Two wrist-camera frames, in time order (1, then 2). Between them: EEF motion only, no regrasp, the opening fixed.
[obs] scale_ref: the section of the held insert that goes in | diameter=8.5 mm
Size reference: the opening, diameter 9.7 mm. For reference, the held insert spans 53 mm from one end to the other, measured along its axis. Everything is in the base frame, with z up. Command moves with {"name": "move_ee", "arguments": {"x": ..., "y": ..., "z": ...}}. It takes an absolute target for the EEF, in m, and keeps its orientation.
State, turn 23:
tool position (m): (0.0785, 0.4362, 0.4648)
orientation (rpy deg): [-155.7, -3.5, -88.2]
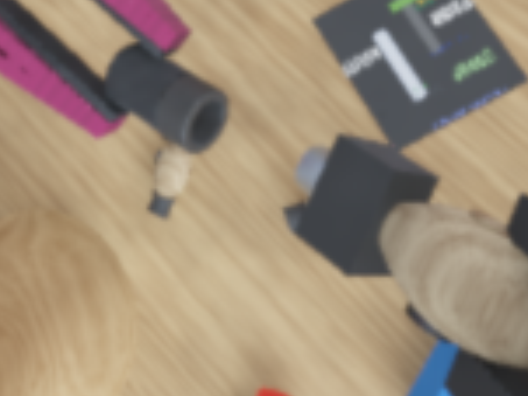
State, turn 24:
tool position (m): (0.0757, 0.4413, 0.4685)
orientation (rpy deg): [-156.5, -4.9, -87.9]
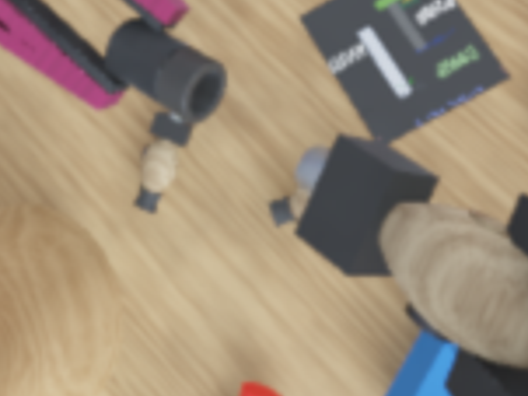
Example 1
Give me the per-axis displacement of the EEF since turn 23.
(-0.0028, 0.0051, 0.0037)
